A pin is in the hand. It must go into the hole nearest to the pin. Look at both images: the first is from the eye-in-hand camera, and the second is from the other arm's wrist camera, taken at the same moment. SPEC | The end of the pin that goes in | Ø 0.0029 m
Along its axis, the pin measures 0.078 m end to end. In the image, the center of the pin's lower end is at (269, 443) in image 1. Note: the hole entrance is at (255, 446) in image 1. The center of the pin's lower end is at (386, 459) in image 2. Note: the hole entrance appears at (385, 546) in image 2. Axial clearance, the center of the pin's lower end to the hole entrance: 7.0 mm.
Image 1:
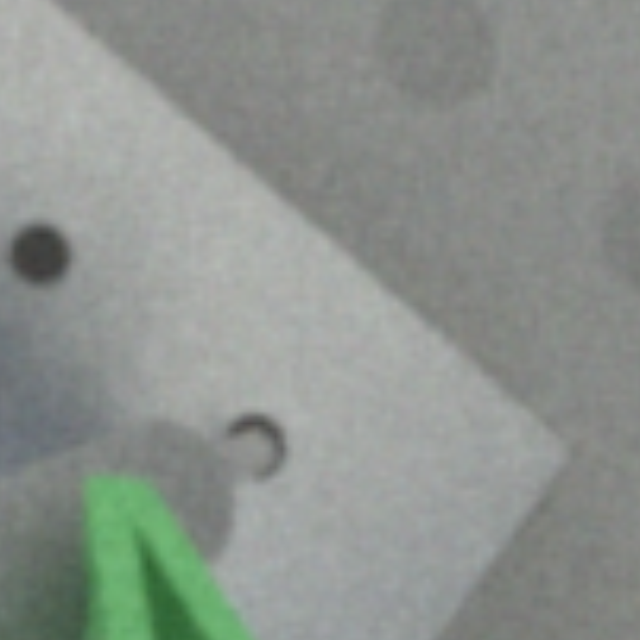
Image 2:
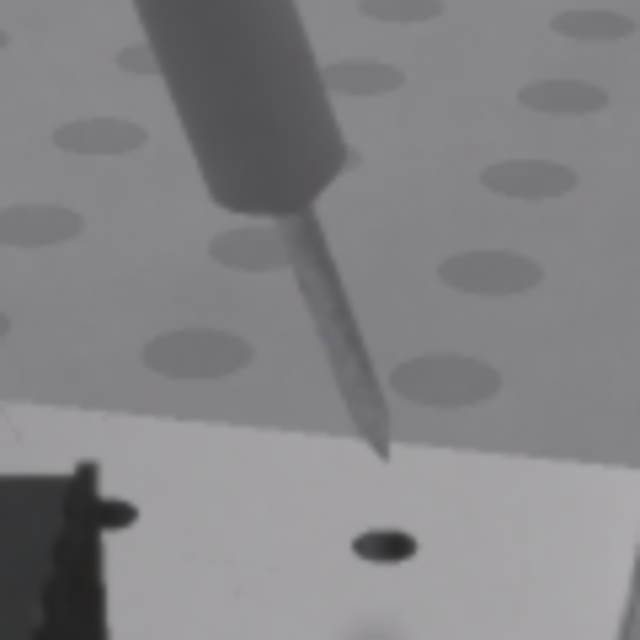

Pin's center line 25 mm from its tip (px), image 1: (175, 493)
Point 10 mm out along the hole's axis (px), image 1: (271, 452)
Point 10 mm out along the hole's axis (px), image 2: (386, 427)
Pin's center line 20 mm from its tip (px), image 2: (310, 258)
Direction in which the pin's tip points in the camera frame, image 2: [0.23, 0.72, 0.65]
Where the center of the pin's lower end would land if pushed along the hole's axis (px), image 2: (385, 542)
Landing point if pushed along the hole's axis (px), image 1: (258, 439)

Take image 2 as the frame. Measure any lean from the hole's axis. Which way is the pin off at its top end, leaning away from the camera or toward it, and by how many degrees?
Toward the camera, 15°

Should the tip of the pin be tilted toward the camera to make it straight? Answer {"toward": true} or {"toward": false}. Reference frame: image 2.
{"toward": true}

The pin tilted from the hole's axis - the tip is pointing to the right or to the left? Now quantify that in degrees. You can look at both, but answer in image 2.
16° right
